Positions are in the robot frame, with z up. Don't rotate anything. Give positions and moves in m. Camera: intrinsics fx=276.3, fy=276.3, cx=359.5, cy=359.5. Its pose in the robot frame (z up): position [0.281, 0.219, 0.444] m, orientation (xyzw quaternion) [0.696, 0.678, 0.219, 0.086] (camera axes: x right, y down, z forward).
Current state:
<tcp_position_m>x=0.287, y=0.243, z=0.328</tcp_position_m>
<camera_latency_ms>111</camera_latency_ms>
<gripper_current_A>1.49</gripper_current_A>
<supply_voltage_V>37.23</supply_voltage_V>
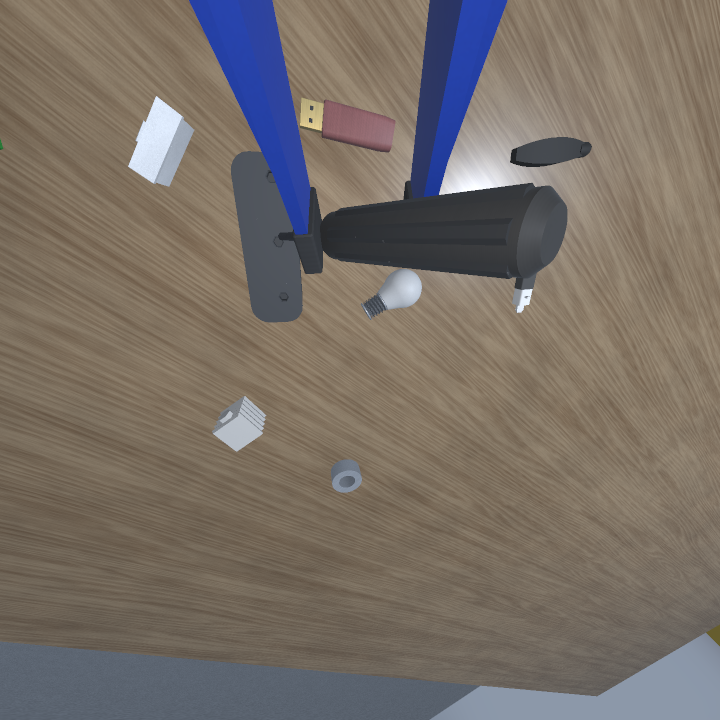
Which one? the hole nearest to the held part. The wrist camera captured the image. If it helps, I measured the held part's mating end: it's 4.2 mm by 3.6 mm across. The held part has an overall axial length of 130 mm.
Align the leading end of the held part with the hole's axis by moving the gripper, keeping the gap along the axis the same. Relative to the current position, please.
x=0.003, y=-0.002, z=0.000
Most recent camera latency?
111 ms
